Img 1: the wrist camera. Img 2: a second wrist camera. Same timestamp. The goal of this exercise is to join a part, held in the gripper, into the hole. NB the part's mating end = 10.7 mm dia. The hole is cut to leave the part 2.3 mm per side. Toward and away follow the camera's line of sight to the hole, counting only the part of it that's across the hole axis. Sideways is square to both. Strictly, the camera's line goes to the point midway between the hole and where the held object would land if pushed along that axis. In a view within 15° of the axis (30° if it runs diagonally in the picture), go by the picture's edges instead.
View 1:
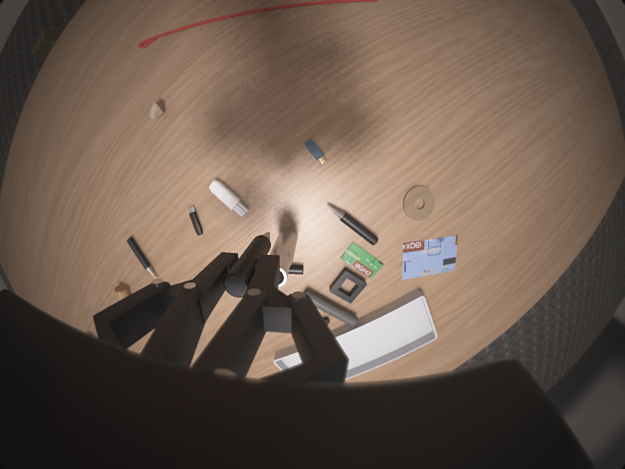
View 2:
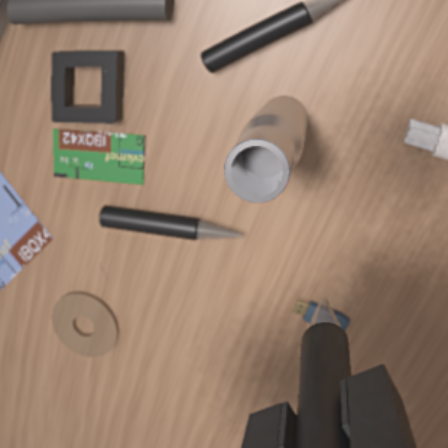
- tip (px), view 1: (268, 233)
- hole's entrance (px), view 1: (275, 277)
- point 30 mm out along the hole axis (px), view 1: (269, 296)
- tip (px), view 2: (324, 300)
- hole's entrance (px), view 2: (256, 171)
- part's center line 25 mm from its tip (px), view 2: (324, 345)
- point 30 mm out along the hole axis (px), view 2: (241, 201)
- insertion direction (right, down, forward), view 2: [0.00, -0.40, 0.92]
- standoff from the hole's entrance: 11.9 mm
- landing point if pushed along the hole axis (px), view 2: (324, 283)
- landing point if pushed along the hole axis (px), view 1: (271, 228)

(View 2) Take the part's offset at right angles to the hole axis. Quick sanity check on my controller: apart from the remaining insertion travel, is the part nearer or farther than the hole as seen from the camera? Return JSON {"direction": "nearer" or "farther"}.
{"direction": "farther"}

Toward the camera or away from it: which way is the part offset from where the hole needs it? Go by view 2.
Away
